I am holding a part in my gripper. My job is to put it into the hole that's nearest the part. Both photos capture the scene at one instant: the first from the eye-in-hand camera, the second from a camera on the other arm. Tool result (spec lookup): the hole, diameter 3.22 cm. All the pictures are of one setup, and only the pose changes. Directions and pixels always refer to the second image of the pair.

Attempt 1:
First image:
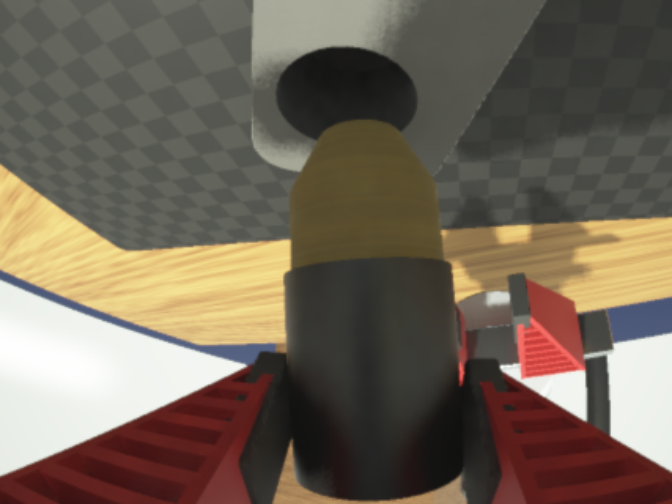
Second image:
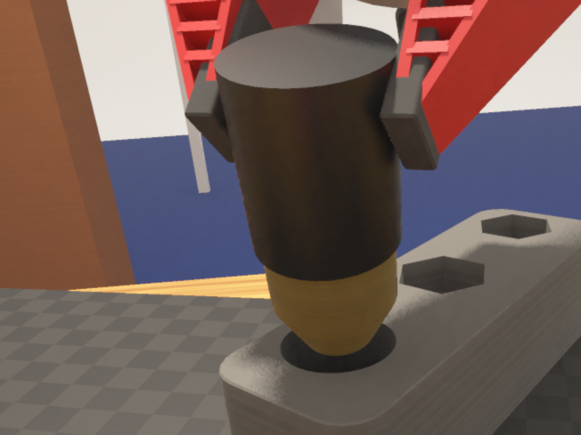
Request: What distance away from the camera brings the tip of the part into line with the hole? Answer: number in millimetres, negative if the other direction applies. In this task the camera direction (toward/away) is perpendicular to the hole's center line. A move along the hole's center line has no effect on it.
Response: 6.2
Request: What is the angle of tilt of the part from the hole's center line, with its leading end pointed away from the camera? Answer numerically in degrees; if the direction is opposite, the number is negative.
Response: 14.4
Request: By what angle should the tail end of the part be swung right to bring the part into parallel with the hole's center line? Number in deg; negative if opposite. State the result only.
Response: 1.4
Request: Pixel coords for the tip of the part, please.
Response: [338, 330]
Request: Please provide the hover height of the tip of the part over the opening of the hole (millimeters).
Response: 6.8

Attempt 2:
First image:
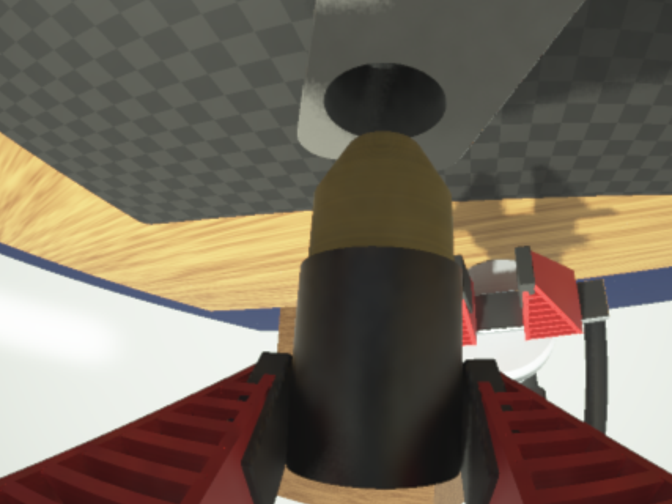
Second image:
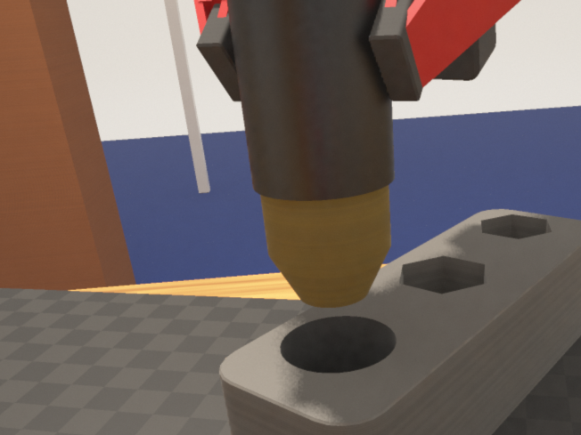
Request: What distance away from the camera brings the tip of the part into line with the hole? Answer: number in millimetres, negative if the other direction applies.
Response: 0.0
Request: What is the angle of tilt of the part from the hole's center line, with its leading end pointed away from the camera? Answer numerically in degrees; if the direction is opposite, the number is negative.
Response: 0.0
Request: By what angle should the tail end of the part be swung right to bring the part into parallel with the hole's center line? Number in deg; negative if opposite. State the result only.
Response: 0.0
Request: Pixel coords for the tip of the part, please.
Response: [333, 292]
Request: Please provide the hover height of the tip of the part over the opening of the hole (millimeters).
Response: 15.1
